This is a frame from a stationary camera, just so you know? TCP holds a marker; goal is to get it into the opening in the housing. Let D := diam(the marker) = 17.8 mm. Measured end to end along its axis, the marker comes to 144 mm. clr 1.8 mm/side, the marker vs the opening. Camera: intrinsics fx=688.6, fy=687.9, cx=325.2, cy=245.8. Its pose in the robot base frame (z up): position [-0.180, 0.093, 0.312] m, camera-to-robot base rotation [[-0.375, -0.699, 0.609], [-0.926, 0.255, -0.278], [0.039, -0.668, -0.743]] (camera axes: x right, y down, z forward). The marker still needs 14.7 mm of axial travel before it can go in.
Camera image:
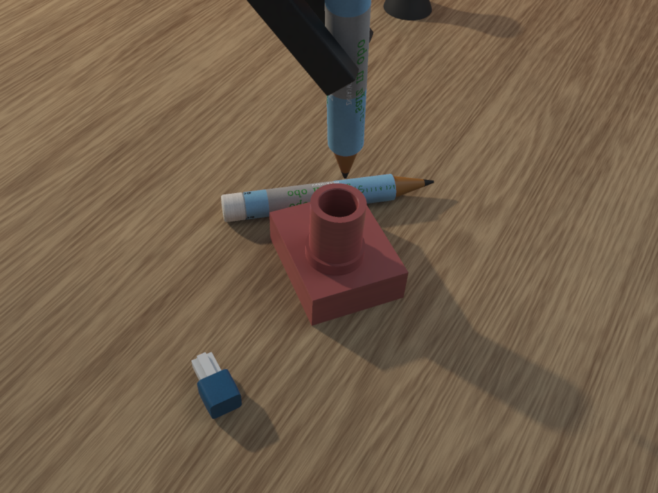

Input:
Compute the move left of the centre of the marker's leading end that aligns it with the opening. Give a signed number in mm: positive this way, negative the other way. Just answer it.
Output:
3

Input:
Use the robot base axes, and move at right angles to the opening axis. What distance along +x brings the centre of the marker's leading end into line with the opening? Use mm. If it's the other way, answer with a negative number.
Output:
-3

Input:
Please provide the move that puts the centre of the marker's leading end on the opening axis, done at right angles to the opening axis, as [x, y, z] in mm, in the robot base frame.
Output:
[-2.5, 4.1, 0.0]

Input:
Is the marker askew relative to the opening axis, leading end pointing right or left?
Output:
Right

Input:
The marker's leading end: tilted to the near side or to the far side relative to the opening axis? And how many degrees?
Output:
Far side, 12 deg

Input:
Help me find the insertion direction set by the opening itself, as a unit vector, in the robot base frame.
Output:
[0.00, 0.00, -1.00]

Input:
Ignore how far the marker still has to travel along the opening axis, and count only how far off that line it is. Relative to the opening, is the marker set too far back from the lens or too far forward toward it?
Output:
Too far back from the lens, 4 mm.

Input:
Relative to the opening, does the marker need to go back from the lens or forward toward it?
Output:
Forward toward the lens, 4 mm.
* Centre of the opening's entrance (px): x=338, y=202
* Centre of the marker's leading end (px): x=345, y=177
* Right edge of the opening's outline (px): x=358, y=203
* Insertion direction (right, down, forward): [-0.04, 0.67, 0.74]
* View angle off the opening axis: 46 deg
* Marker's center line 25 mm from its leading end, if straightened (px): x=348, y=140
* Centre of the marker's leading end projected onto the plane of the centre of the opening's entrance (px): x=343, y=197
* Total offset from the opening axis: 5 mm
